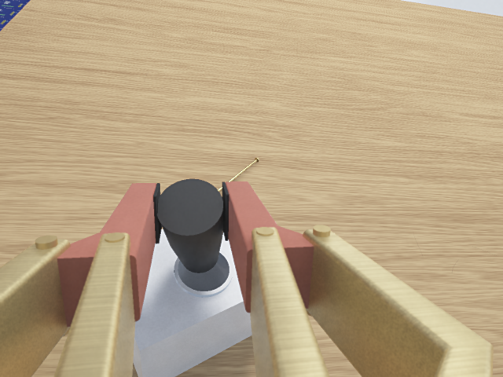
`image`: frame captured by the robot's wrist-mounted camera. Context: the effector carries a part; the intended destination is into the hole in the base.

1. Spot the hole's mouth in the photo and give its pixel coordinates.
[204, 268]
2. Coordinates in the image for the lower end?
[199, 255]
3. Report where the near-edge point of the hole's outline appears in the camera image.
[201, 291]
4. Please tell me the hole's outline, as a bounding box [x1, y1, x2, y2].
[177, 247, 229, 291]
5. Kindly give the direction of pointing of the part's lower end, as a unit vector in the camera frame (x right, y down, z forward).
[-0.04, 0.56, 0.83]
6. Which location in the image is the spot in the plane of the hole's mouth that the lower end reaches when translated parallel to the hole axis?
[199, 258]
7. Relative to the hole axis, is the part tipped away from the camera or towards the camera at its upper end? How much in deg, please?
12° towards
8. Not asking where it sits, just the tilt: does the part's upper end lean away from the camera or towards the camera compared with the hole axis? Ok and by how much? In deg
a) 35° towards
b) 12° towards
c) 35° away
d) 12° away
b
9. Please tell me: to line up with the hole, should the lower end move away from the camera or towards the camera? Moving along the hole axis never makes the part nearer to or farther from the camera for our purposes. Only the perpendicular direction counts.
towards
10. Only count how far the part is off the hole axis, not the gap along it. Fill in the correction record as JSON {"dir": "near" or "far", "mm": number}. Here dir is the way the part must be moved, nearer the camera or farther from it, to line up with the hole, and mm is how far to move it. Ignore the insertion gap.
{"dir": "near", "mm": 5.3}
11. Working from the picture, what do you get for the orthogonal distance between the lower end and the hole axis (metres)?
0.0058
